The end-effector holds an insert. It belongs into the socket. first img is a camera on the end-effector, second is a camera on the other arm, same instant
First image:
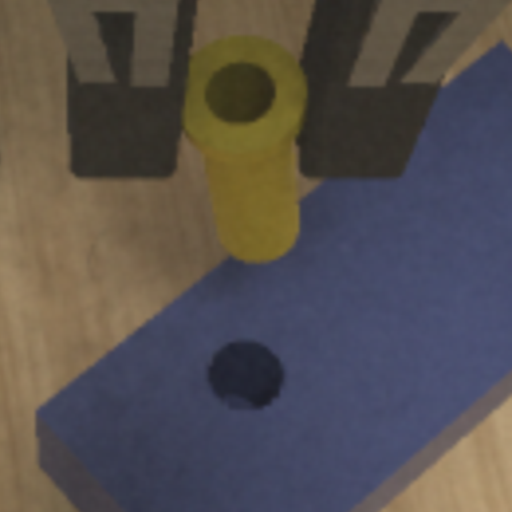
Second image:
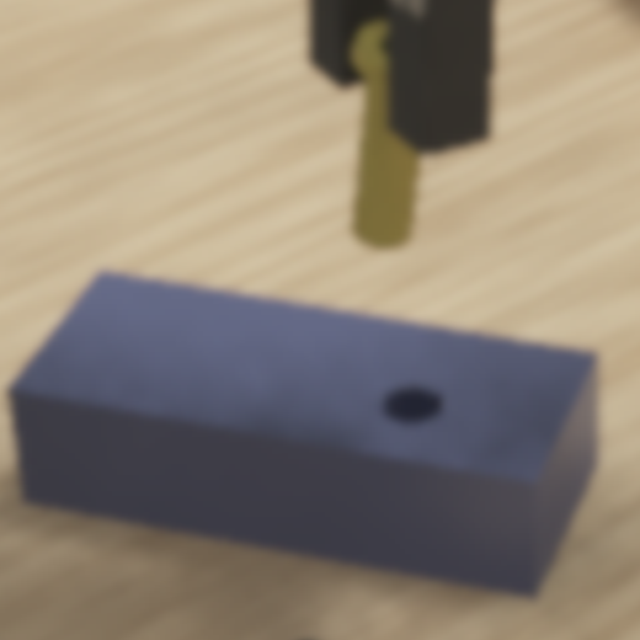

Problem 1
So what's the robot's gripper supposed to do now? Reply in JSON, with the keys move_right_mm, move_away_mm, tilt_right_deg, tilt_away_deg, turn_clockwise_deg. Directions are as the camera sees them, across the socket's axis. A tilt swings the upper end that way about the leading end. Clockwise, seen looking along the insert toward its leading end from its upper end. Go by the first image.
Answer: {"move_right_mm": 2.2, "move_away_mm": -3.5, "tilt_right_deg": 8, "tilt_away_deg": 5, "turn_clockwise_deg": 0}
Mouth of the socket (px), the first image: x=246, y=373
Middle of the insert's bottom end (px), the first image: x=258, y=224
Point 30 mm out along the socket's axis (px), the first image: x=277, y=250
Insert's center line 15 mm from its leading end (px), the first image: x=248, y=153
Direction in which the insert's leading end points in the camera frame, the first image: [0.15, 0.36, 0.92]
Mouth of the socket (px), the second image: x=412, y=403
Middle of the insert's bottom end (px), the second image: x=381, y=230
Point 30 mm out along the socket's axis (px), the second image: x=404, y=196
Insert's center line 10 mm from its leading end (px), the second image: x=389, y=161
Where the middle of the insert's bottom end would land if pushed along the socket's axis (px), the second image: x=389, y=418
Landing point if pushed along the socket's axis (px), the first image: x=233, y=338

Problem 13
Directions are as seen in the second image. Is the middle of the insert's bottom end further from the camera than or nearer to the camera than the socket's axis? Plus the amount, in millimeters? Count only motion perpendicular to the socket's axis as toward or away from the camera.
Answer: 3.0 mm nearer
